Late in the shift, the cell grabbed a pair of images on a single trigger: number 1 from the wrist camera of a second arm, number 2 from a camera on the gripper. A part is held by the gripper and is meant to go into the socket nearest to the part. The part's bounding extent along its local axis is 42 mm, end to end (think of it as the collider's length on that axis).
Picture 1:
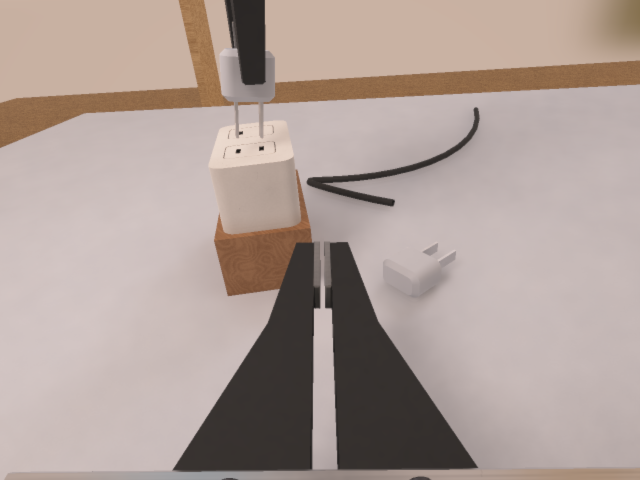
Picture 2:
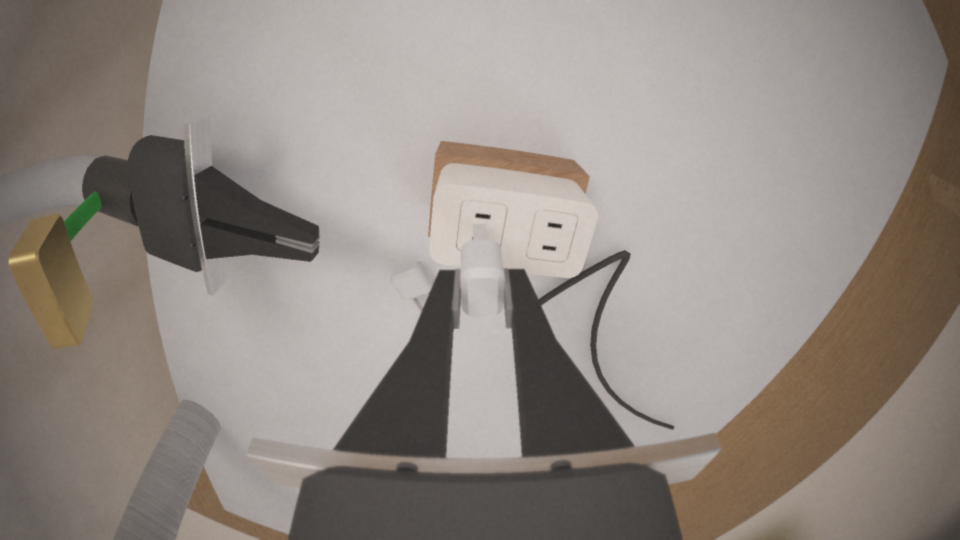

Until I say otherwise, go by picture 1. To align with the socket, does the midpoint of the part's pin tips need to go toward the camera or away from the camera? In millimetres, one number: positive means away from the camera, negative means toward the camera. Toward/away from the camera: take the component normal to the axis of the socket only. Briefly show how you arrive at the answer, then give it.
Picture 1: tip at [249, 137], socket at [249, 149]
Picture 2: tip at [479, 236], socket at [481, 228]
Let g be the gap along the axis, d the offset away from picture 1's camera, and s the offset to the right in picture 1
s ≈ 0.8 mm
In picture 1 it looks 6.5 mm out along the axis: 0.96 g + 0.3 d = 6.5
In picture 2 it looks -0.9 mm across the axis (right is positive): 1.0 d - 0.1 s = -0.9
Solving: g = 7.0 mm, d = -0.8 mm
Answer: 0.8
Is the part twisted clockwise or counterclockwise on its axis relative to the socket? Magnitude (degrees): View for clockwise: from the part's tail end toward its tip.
Counterclockwise, 8°
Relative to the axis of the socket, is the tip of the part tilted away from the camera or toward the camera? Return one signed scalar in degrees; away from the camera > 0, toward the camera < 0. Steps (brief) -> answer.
If it were straight, the part would be seen about 74° from end-on
It's seen about 76° from end-on
Its tail end leans 76 - 74 = 2° away from the camera, so its tip points toward the camera
Answer: -2
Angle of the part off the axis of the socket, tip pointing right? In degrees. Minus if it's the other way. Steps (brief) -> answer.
Tip at [249, 137]
20 mm back along its center line: [248, 97]
If it were straight, that would be at [242, 98]
The difference has a component of 5.7 px right
At about 1.99 px/mm, that's 5.7 / 1.99 = 2.9 mm
Its tail end leans asin(2.9 / 20) = 8° that way, so its tip points left
Answer: -8
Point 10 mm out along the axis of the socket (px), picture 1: [246, 131]
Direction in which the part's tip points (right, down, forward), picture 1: [-0.06, 0.88, 0.47]
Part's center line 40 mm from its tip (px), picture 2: [482, 294]
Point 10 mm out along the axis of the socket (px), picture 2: [481, 237]
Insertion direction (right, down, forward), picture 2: [-0.01, -0.52, 0.85]
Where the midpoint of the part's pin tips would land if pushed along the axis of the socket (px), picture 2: [479, 229]
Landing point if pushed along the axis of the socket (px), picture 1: [251, 150]
